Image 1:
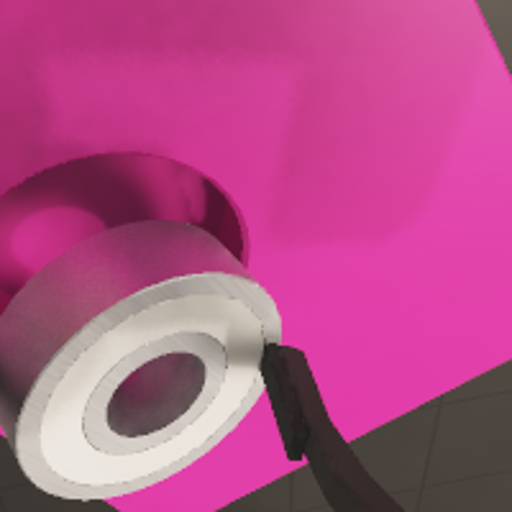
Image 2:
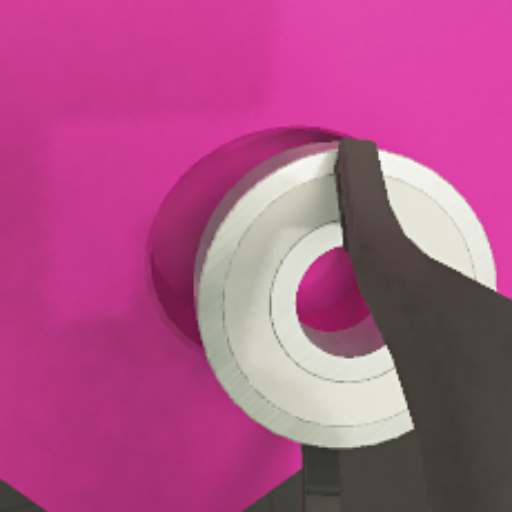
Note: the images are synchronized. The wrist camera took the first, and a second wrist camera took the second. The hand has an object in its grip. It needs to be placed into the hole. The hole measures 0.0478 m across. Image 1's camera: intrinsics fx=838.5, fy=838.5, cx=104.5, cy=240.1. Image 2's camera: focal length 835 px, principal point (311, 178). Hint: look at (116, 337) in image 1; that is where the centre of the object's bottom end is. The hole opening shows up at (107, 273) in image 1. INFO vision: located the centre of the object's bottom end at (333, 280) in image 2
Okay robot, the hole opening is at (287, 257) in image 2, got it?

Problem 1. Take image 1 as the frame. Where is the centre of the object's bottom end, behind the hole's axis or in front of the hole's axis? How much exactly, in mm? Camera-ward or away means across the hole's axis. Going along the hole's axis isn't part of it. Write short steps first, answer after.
Image 1: leading end at (116, 337), hole at (107, 273)
Image 2: leading end at (333, 280), hole at (287, 257)
Let g be the gap along the axis, d the offset away from image 1's camera, and s the offset to the right in image 1
s ≈ -0.7 mm
In image 1 it looks 10.7 mm out along the axis: 0.68 g + 0.73 d = 10.7
In image 2 it looks 5.8 mm across the axis (right is positive): 0.98 d + 0.17 s = 5.8
Solving: g = 9.3 mm, d = 6.0 mm
Final answer: behind, 6.0 mm
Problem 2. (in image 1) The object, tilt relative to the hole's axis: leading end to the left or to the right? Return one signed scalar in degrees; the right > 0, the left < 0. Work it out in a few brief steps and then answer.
Leading end at (116, 337)
10 mm back along its center line: (144, 377)
If it were straight, that would be at (125, 383)
The difference has a component of 19.9 px to the right
At about 6.31 px/mm, that's 19.9 / 6.31 = 3.2 mm
Its tail end leans asin(3.2 / 10) = 19° that way, so its leading end points to the left
Final answer: -19
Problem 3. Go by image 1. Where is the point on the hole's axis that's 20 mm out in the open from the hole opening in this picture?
(125, 361)
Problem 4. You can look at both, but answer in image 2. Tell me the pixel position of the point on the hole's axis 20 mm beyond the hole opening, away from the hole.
(311, 320)
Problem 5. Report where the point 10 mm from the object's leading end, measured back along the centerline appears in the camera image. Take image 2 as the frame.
(346, 294)
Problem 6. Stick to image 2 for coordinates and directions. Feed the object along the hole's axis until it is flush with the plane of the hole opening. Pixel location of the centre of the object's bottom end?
(321, 253)
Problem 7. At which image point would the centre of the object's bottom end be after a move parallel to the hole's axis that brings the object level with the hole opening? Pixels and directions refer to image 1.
(108, 298)
